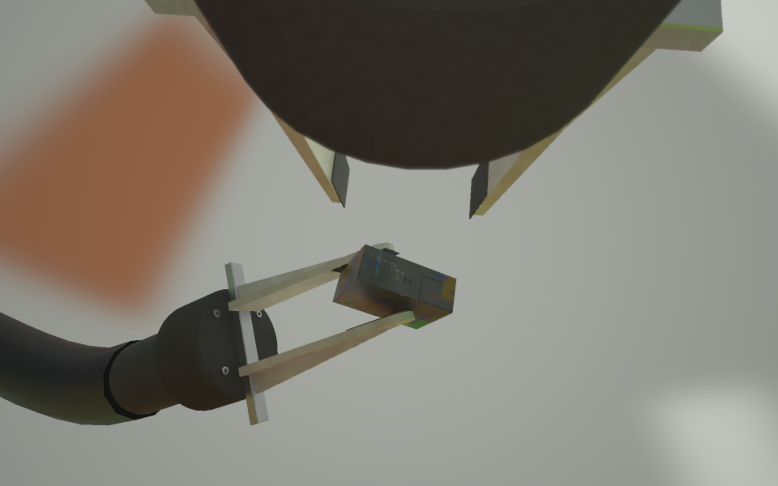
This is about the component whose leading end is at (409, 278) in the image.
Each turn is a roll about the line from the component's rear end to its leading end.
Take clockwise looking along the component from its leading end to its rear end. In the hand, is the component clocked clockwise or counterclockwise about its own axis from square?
clockwise
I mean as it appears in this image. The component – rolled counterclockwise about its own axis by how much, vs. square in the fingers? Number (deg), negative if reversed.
-29
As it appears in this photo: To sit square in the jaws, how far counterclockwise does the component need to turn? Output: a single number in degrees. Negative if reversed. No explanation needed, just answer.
29
